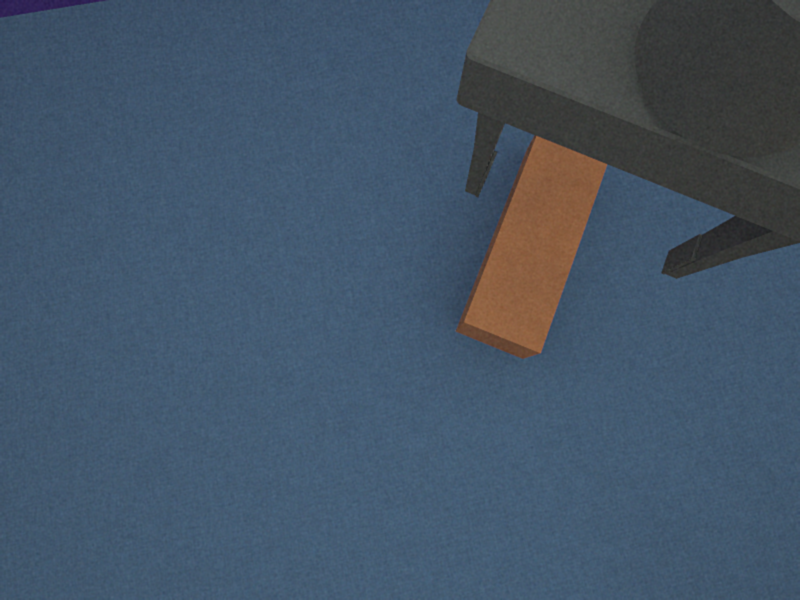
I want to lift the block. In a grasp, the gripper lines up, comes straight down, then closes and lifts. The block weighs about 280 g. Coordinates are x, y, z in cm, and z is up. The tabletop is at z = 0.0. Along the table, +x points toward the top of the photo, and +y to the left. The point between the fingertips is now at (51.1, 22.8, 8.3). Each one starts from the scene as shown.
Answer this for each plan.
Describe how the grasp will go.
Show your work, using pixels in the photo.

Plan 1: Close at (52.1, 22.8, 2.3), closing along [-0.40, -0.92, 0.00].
Open fingertips: (467, 210) and (615, 272)
Their height above the table: 2.3 cm
Way in: clear.
The fingers overlap it by 1.9 cm from their tips.
Width at the pads: 4.8 cm
Once gripped, the pads press on it head-on.
Weight: about 280 g
Center of mass: (532, 240), 0.1 cm horizontally from the middle of where it's gripped
The pads can hold that.
Answer: It's held firmly, and lifts cleanly.

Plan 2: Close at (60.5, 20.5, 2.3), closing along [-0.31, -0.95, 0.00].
Open fingertips: (494, 106) and (639, 149)
Their height above the table: 2.3 cm
Way in: clear.
Between the pads: nothing. They close 0.4 cm to the side of it.
Answer: The fingers miss it, and close on air.

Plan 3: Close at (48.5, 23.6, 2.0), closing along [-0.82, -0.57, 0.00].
Open fingertips: (482, 231) and (580, 360)
Their height above the table: 2.0 cm
Way in: clear.
The fingers overlap it by 2.2 cm from their tips.
Width at the pads: 7.2 cm
Once gripped, the pads press on it about 20° from head-on.
Weight: about 280 g
Center of mass: (532, 240), 2.8 cm horizontally from the middle of where it's gripped
That's more twist than the pads can resist.
Answer: It swings in the fingers, since they grip too far from its center of mass.
